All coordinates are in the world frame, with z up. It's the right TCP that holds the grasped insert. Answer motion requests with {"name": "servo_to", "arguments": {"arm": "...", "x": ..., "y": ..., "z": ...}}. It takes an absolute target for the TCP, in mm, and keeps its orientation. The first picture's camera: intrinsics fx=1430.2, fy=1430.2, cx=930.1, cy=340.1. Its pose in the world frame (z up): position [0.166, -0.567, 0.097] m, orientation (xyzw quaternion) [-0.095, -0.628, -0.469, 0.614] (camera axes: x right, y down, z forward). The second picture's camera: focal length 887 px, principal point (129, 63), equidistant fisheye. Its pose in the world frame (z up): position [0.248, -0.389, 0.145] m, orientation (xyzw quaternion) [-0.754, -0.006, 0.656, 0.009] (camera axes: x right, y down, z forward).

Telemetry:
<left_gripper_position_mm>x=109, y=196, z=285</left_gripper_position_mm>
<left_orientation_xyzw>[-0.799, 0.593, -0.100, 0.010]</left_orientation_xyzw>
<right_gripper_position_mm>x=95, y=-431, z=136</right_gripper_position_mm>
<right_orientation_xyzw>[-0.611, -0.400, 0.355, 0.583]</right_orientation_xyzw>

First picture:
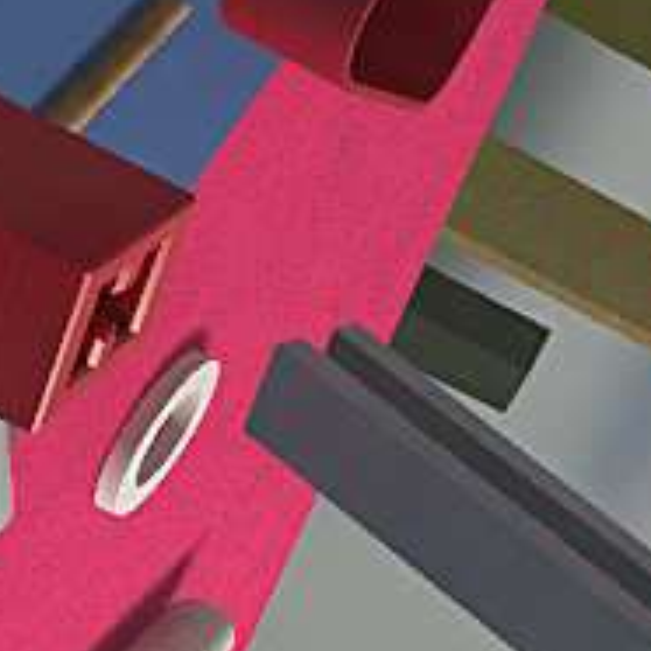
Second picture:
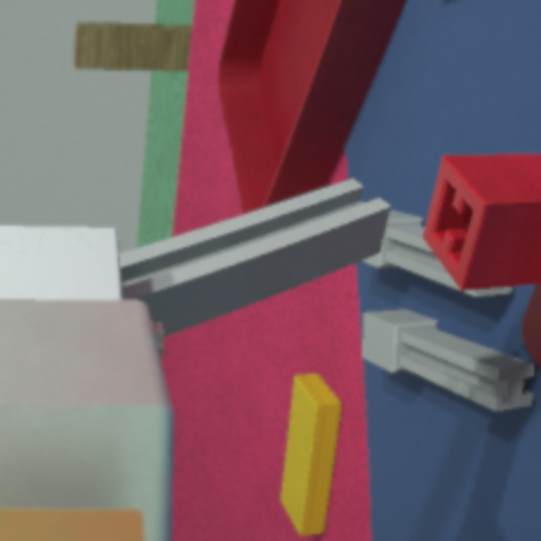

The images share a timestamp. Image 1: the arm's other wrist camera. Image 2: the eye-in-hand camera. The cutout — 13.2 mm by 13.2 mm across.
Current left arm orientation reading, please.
[-0.799, 0.593, -0.100, 0.010]

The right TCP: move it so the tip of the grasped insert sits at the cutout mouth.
{"name": "servo_to", "arguments": {"arm": "right", "x": 99, "y": -433, "z": 117}}

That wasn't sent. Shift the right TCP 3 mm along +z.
{"name": "servo_to", "arguments": {"arm": "right", "x": 95, "y": -431, "z": 139}}
